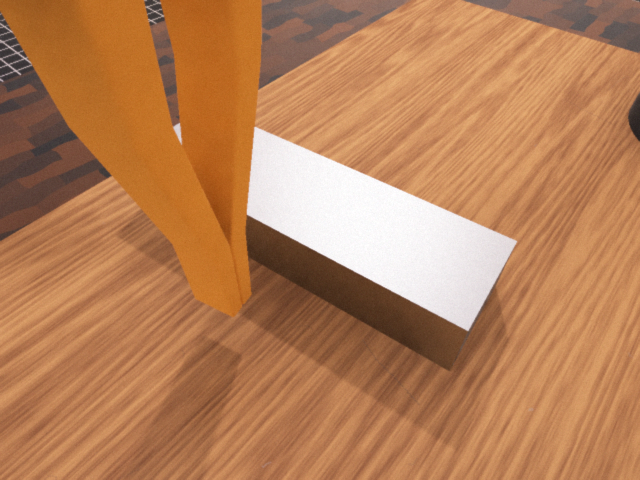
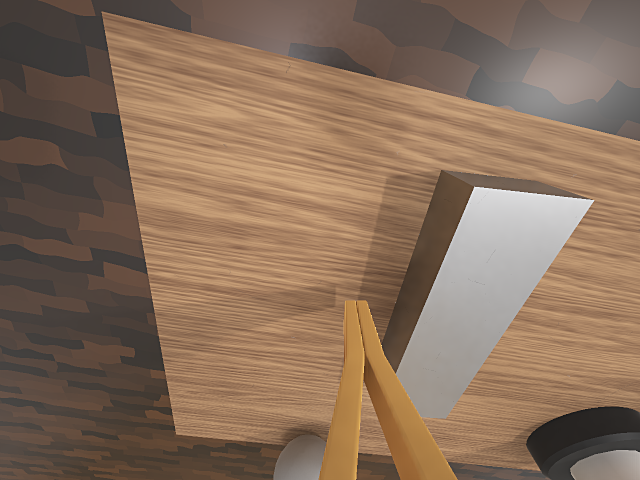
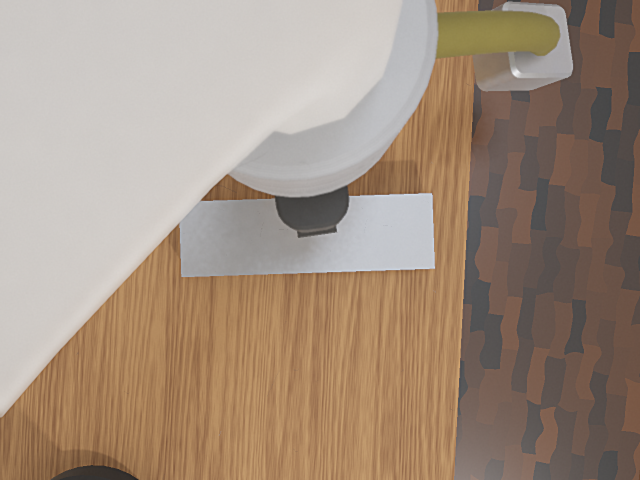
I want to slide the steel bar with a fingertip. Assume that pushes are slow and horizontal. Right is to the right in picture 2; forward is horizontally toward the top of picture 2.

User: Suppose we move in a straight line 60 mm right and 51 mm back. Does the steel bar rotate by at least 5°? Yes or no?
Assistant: Yes
